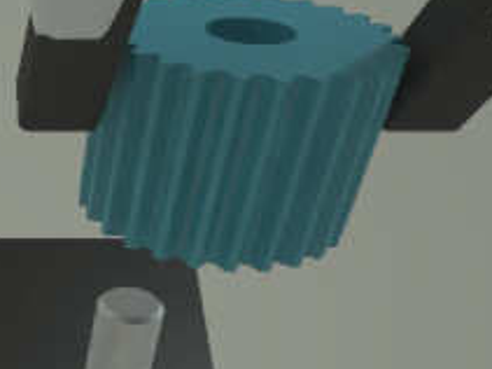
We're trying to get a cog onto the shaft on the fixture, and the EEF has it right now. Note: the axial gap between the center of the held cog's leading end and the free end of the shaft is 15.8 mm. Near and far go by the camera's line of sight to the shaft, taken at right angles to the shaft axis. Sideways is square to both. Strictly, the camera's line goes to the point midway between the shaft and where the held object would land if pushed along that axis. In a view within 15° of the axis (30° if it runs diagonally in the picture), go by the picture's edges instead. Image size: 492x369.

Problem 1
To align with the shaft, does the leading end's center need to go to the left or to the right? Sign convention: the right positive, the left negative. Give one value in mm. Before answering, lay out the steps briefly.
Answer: Leading end at x=206, y=206, shaft at x=131, y=302
Gap along the axis ≈ 15.8 mm
Pushed straight on, it lands at x=179, y=311
Its miss has a component of 49.4 px to the right
Scale that way ≈ 7.66 px/mm
Offset = 49.4 / 7.66 = 6.4 mm
So: -6.4

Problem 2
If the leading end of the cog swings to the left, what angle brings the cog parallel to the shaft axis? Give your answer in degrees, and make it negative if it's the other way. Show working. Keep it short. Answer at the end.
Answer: Leading end at x=206, y=206
20 mm back along its center line: x=246, y=43
If it were straight, that would be at x=246, y=43
The difference has a component of 0.0 px to the left
At about 9.67 px/mm, that's 0.0 / 9.67 = 0.0 mm
Its back end leans asin(0.0 / 20) = 0° that way
So: 0

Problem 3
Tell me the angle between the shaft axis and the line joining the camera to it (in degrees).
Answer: 57°

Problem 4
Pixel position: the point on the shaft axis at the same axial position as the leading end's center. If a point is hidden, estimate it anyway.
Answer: x=152, y=198
